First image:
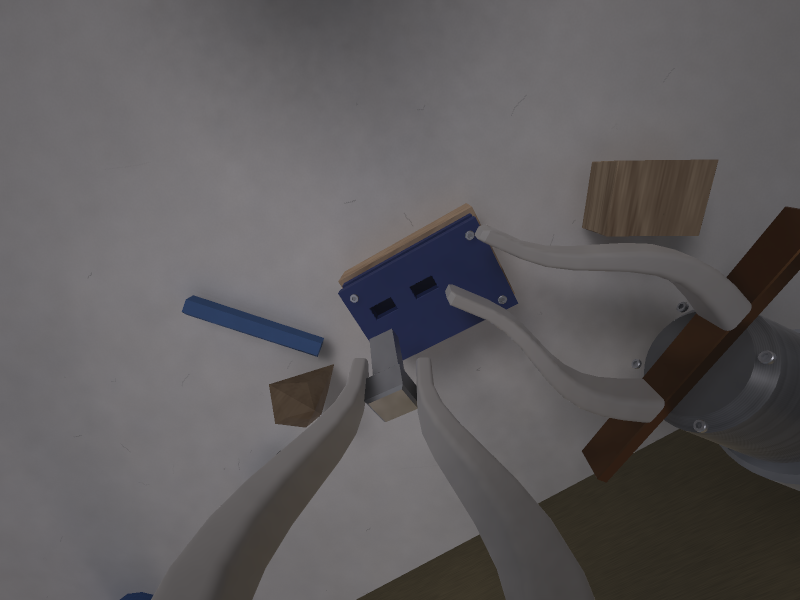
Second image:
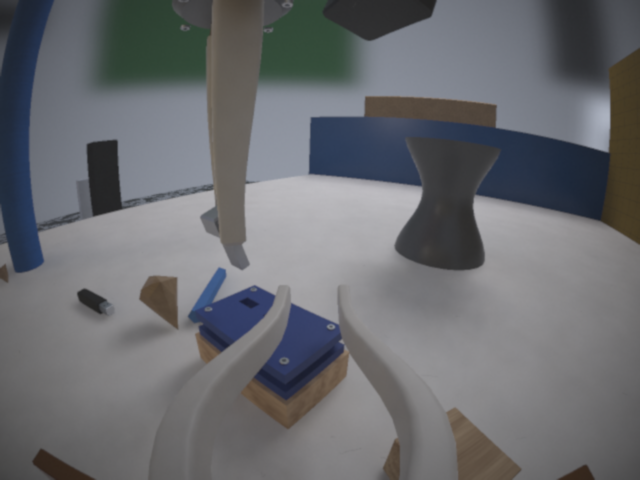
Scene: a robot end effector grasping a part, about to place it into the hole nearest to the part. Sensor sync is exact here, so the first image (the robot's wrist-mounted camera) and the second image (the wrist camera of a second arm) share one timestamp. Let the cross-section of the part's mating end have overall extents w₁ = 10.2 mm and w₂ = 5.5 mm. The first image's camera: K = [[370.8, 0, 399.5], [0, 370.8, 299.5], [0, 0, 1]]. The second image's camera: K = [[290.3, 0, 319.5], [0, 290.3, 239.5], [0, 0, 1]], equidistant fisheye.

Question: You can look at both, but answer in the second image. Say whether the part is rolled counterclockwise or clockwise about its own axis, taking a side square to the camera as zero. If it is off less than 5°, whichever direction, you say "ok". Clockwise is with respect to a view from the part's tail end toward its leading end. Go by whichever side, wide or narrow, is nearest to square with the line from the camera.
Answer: counterclockwise
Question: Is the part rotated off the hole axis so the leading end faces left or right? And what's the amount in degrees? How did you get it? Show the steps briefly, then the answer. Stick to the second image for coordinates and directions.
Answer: Leading end at (240, 265)
10 mm back along its center line: (234, 250)
If it were straight, that would be at (239, 247)
The difference has a component of 5.5 px left
At about 1.94 px/mm, that's 5.5 / 1.94 = 2.8 mm
Its tail end leans asin(2.8 / 10) = 16° that way, so its leading end points right
Answer: right, 16°
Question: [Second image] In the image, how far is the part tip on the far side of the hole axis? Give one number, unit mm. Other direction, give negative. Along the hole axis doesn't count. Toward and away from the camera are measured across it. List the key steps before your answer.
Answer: The second image: leading end at (240, 265), hole at (249, 302)
The first image: leading end at (383, 337), hole at (383, 308)
Let g be the gap along the axis, d the offset away from the second image's camera, and s the offset to the right in the second image
s ≈ -2.8 mm
In the second image it looks 19.6 mm out along the axis: 0.86 g + 0.51 d = 19.6
In the first image it looks 2.2 mm across the axis (right is positive): -1.0 d - 0.07 s = 2.2
Solving: g = 24.0 mm, d = -2.0 mm
Answer: -2.0
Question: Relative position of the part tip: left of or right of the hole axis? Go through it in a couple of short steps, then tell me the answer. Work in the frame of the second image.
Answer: Leading end at (240, 265), hole at (249, 302)
Gap along the axis ≈ 24.0 mm
Pushed straight in, it lands at (244, 304)
Its miss has a component of 4.9 px left
Scale that way ≈ 1.76 px/mm
Offset = 4.9 / 1.76 = 2.8 mm
Answer: left
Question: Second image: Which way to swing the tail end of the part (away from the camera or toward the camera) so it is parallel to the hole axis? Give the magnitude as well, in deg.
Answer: away, 12°
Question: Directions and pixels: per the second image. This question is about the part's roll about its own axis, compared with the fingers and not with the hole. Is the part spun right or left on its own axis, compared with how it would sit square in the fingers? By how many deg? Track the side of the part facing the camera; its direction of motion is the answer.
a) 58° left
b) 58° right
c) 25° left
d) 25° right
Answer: d
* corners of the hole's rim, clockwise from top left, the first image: (369, 308), (390, 297), (397, 309), (376, 319)
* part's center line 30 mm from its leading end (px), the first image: (392, 397)
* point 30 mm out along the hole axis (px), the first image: (378, 336)
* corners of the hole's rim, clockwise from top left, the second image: (238, 301), (247, 297), (259, 304), (251, 308)
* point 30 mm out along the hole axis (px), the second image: (245, 253)
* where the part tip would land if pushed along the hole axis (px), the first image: (387, 315)
